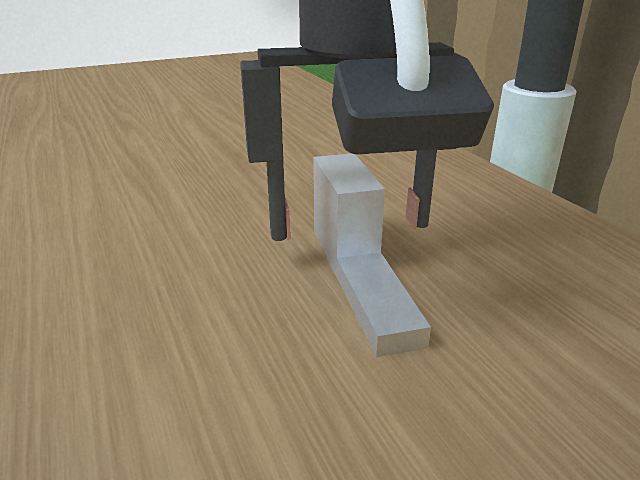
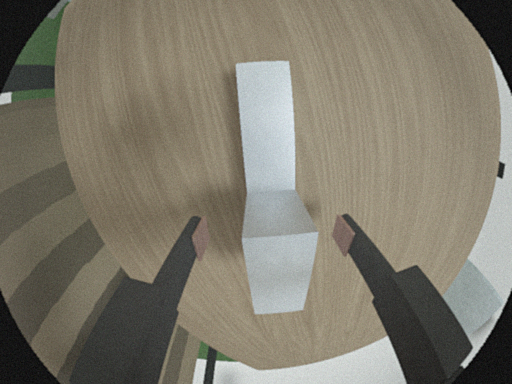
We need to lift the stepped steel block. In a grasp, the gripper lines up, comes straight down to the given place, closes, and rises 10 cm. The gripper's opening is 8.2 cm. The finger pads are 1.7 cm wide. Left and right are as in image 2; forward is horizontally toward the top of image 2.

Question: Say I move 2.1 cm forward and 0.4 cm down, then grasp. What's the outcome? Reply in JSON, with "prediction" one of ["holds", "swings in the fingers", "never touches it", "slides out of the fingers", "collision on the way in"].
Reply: {"prediction": "holds"}
